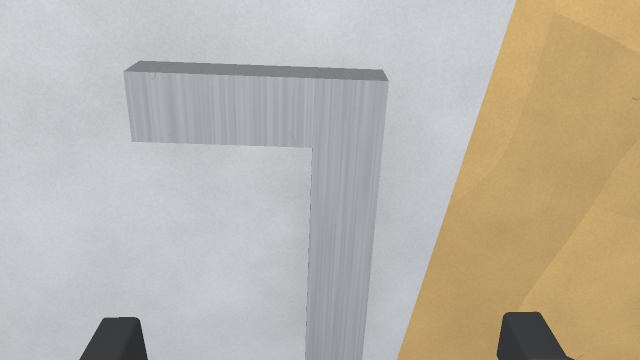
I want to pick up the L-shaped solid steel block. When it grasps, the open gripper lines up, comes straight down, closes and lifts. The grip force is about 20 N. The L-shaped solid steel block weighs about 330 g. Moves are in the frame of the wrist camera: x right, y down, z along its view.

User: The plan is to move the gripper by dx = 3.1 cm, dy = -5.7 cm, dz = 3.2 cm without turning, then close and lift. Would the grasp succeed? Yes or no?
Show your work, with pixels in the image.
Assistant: Open fingertips: (287, 112) and (566, 108)
Their height above the table: 0.3 cm
Way in: a finger hits the L-shaped solid steel block at (284, 142).
Answer: No
